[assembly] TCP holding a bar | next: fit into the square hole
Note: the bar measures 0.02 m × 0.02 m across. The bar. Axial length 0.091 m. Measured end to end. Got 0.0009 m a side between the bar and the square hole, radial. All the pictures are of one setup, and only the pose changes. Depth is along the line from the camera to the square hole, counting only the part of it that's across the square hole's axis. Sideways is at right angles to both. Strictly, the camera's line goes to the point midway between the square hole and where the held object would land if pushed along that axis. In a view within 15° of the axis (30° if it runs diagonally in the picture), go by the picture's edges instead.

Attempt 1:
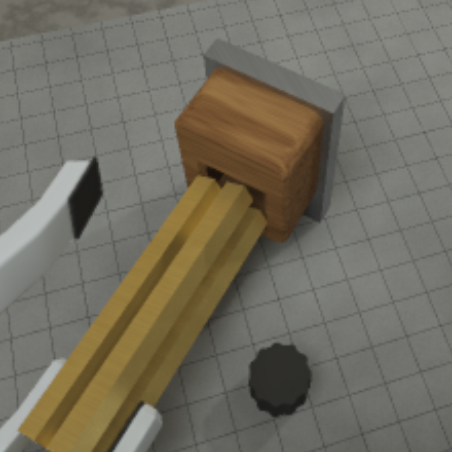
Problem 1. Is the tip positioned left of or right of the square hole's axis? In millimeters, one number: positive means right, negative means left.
0.7
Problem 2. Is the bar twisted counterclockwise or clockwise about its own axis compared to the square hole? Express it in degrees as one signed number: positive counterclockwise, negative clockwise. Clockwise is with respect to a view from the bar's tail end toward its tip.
24
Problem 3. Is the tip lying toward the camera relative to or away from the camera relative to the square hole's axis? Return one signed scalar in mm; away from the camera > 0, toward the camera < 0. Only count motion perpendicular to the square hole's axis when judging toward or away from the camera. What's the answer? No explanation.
1.9
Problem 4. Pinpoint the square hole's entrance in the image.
(232, 195)
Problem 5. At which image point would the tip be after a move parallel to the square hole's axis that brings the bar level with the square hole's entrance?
(233, 198)
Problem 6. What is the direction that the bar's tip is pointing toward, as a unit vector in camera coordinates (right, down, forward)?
[0.46, -0.75, 0.49]

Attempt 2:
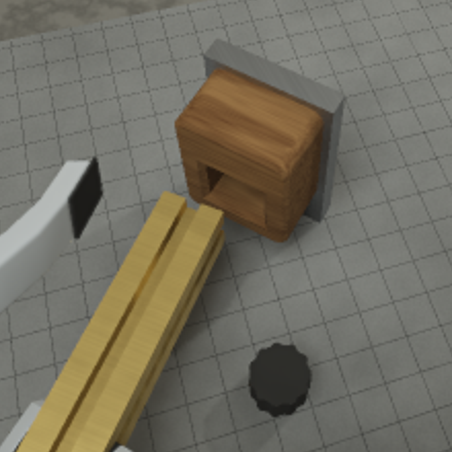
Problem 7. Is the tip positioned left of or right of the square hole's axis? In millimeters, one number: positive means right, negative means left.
-6.3
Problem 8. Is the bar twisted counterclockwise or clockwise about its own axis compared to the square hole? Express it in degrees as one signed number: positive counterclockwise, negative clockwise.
-1
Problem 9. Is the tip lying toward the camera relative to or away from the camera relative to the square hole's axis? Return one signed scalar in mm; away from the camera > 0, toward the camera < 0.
-0.4
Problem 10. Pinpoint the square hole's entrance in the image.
(232, 195)
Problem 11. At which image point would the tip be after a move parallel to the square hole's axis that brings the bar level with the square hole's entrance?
(217, 184)
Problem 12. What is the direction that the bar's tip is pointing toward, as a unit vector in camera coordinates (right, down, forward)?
[0.34, -0.77, 0.54]

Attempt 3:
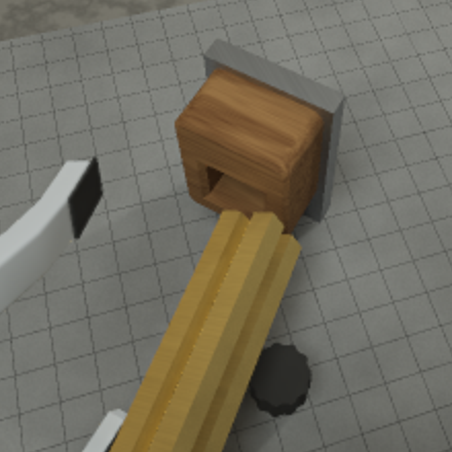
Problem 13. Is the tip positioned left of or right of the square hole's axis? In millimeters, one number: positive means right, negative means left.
14.1
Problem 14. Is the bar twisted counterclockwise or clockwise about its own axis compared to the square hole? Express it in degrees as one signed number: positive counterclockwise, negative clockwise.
30
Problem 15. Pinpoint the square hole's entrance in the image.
(232, 195)
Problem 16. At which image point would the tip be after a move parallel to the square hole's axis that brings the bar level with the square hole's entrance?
(271, 215)
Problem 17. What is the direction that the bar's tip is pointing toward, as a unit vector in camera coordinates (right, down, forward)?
[0.33, -0.80, 0.51]

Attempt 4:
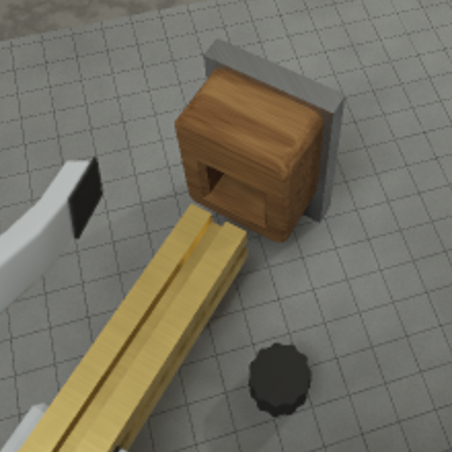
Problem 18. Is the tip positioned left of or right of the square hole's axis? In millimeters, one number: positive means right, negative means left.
2.9
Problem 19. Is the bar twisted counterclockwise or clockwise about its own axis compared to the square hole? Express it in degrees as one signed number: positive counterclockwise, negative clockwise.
-2
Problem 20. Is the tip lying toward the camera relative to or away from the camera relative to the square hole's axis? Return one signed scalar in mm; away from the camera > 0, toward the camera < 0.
-1.1
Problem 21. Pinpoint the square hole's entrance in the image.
(232, 195)
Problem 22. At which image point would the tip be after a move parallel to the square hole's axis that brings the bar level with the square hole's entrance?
(240, 199)
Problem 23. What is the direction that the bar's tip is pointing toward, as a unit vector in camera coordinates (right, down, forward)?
[0.46, -0.74, 0.49]

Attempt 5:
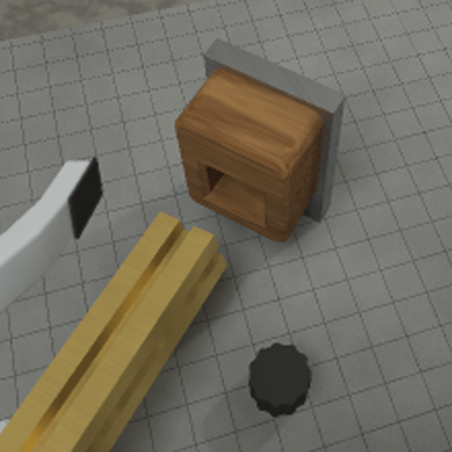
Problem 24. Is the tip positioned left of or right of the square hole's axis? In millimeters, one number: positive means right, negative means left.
-2.5
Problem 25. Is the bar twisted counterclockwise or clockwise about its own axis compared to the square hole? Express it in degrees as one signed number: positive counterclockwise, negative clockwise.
9
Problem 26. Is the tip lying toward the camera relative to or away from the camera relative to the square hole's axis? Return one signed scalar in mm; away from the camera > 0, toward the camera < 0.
-1.4
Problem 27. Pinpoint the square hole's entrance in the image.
(232, 195)
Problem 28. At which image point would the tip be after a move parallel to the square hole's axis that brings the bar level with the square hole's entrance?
(227, 190)
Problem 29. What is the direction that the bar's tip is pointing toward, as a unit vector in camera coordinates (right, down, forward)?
[0.46, -0.74, 0.49]

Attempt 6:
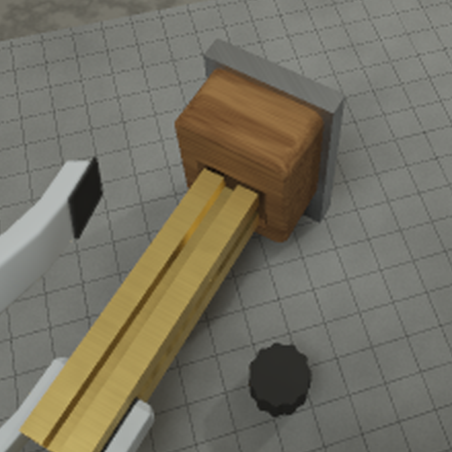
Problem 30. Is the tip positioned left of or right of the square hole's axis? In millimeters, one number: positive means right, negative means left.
0.0
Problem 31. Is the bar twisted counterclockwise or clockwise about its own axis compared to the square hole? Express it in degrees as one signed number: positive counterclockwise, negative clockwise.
0
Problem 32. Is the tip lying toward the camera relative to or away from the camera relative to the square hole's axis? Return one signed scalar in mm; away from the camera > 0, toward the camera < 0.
0.0
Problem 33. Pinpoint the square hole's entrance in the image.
(232, 195)
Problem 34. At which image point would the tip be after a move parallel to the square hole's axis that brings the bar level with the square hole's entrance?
(232, 195)
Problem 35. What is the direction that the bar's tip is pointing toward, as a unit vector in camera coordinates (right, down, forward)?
[0.46, -0.74, 0.49]

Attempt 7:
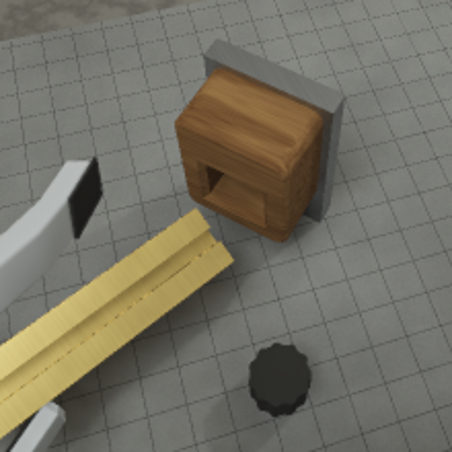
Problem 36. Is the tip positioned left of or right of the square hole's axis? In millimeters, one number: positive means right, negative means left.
1.0
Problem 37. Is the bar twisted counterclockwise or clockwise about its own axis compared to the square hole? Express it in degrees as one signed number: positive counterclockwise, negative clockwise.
-26
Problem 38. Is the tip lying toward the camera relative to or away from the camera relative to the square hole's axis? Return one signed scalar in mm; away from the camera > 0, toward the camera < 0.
-1.7
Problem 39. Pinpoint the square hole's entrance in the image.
(232, 195)
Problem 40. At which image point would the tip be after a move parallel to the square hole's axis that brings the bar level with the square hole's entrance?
(236, 195)
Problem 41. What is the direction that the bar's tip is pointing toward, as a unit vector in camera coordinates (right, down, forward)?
[0.75, -0.55, 0.35]

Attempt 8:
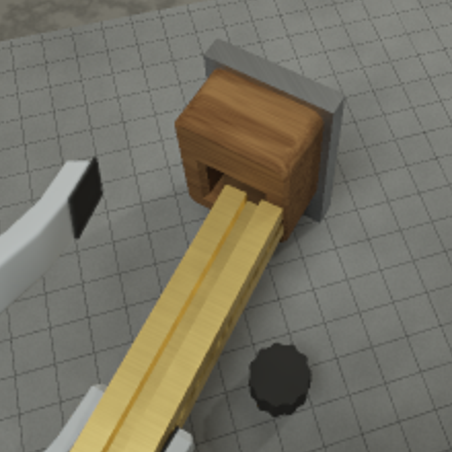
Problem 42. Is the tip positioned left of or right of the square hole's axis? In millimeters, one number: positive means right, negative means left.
8.7
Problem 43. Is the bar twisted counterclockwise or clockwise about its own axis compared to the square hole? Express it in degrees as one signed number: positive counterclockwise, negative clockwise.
-1
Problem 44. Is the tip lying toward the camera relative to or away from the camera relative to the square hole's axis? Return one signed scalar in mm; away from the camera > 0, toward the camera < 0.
-3.5
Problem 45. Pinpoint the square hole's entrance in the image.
(232, 195)
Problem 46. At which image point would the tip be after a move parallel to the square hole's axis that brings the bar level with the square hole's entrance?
(257, 206)
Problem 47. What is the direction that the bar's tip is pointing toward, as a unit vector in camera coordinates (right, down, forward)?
[0.42, -0.79, 0.45]
